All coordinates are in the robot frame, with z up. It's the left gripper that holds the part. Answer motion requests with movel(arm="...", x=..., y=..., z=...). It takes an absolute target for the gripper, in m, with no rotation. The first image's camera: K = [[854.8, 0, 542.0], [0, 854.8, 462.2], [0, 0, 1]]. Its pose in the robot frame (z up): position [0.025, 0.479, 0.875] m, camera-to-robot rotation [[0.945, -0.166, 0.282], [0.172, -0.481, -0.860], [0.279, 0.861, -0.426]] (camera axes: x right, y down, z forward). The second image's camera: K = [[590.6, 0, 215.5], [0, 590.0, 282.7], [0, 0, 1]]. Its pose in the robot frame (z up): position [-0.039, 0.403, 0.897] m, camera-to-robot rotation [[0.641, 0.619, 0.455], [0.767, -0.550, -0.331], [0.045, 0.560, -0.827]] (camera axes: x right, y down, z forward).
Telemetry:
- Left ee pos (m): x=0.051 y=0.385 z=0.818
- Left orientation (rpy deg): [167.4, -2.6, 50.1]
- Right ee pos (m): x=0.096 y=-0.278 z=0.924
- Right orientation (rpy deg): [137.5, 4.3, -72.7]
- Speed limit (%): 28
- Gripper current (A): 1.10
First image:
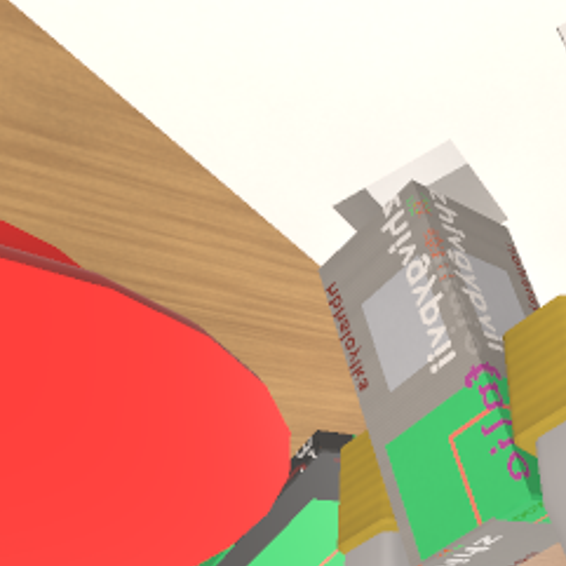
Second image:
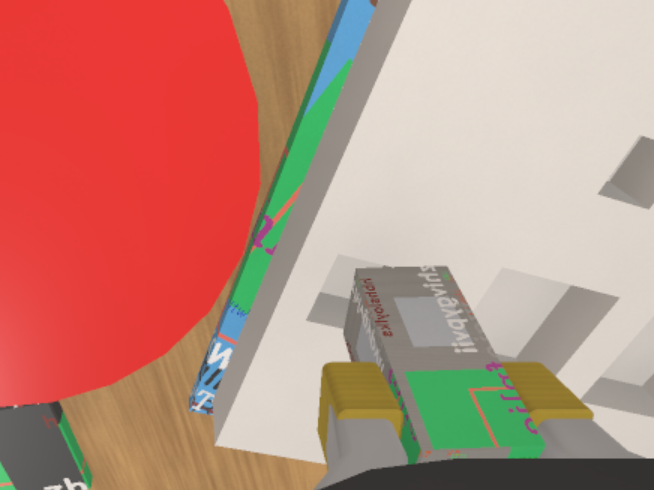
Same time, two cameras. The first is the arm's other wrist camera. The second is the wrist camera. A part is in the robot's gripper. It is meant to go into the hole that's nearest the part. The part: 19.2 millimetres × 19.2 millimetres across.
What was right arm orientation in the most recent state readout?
[137.5, 4.3, -72.7]
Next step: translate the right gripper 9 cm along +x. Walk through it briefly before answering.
Now at x=0.096 y=-0.278 z=0.924
Move by x=0.090 y=0.000 z=0.000
x: 0.096 + 0.090 = 0.186
y: -0.278 + 0.000 = -0.278
z: 0.924 + 0.000 = 0.924
Final answer: movel(arm="right", x=0.186, y=-0.278, z=0.924)
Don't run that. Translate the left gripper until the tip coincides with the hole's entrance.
movel(arm="left", x=0.056, y=0.377, z=0.805)
